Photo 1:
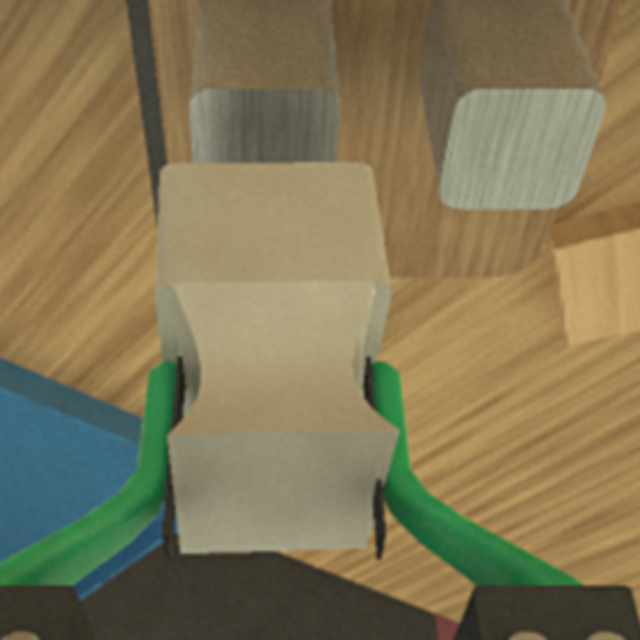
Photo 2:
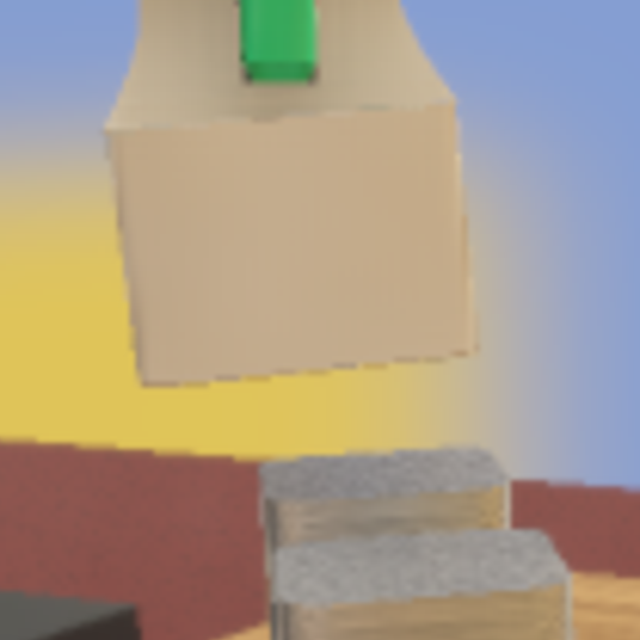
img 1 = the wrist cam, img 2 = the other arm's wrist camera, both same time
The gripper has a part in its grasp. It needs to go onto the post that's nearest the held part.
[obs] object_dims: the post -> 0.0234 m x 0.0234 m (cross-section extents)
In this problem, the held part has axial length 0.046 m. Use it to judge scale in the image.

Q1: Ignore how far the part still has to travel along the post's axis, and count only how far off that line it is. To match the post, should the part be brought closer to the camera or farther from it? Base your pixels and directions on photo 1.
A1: Closer

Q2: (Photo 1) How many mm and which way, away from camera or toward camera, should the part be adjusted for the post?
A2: 6 mm toward the camera.

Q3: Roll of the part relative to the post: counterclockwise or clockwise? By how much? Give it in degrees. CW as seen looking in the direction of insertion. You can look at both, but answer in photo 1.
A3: 2° clockwise

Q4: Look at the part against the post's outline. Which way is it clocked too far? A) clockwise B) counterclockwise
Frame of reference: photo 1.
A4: A

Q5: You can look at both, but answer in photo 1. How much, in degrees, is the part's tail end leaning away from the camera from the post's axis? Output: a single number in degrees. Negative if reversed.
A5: 3

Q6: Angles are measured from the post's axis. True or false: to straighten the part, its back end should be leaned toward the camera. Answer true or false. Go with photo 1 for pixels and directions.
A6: true

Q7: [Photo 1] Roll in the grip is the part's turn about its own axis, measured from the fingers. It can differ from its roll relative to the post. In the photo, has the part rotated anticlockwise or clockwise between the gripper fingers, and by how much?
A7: It has rotated 2° clockwise between the fingers.

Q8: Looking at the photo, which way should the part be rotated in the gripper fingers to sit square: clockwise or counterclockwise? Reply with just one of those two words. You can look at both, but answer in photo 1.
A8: counterclockwise

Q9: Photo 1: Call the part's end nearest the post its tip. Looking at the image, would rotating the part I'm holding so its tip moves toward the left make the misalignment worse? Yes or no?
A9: Yes
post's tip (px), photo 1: [264, 152]
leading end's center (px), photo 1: [264, 238]
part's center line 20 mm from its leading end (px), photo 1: [269, 337]
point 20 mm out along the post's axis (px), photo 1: [263, 236]
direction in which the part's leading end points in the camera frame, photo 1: [-0.05, -0.82, 0.57]
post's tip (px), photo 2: [382, 472]
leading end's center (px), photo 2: [309, 341]
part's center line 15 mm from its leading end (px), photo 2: [291, 189]
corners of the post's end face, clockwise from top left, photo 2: [258, 459], [486, 444], [514, 487], [265, 504]
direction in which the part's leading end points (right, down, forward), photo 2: [0.06, 0.97, 0.23]
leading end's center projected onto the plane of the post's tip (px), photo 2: [316, 477]
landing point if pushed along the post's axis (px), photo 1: [264, 183]

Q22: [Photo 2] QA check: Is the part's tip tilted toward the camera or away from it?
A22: The tip is tilted 3° away from the camera.

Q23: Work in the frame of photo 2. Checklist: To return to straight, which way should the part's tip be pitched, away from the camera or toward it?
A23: The tip should be pitched 3° toward the camera.
